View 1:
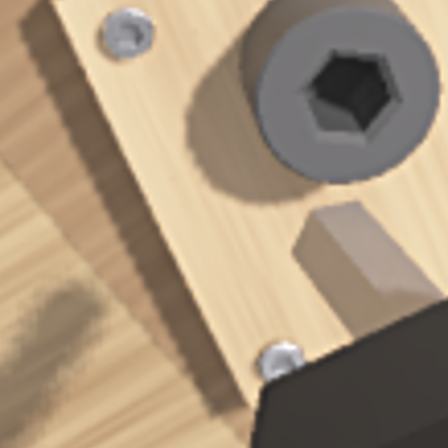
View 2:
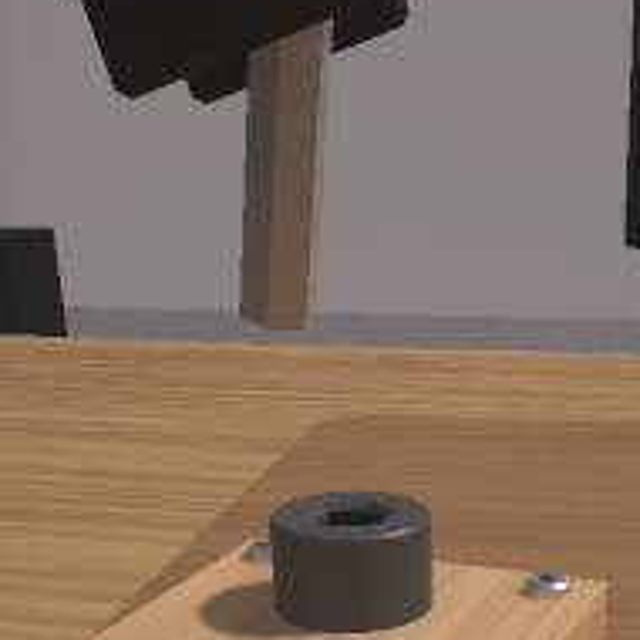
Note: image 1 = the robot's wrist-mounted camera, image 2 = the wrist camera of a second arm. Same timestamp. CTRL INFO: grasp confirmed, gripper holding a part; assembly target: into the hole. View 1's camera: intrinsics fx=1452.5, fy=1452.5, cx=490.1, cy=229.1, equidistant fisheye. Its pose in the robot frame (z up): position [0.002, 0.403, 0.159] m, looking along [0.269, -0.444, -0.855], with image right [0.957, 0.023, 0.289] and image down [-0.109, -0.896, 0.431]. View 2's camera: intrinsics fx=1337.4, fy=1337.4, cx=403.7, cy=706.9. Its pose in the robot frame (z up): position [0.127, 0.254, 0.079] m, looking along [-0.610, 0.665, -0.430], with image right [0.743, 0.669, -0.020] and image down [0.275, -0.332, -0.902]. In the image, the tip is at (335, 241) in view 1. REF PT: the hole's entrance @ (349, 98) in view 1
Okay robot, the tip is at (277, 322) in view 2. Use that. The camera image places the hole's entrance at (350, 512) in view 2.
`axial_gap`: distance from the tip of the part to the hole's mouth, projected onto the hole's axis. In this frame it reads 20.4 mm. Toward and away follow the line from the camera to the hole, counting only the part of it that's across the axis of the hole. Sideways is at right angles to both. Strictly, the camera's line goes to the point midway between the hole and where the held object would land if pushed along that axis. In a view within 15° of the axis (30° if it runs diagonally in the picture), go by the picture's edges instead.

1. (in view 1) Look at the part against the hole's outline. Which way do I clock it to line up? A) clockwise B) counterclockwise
A
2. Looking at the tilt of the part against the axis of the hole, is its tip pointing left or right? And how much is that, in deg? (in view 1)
Left, 8°
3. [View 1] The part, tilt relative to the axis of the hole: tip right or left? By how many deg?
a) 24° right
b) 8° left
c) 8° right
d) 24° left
b
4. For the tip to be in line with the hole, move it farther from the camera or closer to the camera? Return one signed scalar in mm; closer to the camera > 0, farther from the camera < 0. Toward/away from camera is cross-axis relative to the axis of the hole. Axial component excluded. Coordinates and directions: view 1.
1.6
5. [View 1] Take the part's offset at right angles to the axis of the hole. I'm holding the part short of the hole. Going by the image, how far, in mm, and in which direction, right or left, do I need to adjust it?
6.7 mm, right
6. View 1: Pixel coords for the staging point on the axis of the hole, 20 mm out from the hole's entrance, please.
(400, 186)
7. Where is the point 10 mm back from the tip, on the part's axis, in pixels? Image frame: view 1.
(378, 294)
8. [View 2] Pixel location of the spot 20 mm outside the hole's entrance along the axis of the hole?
(343, 325)
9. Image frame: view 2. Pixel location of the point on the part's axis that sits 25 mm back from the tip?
(290, 54)
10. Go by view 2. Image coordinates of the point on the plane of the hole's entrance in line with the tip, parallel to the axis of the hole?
(288, 512)
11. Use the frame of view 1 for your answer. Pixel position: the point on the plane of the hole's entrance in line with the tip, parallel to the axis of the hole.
(292, 145)
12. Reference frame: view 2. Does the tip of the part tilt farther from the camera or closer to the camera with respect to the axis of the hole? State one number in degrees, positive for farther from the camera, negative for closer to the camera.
4
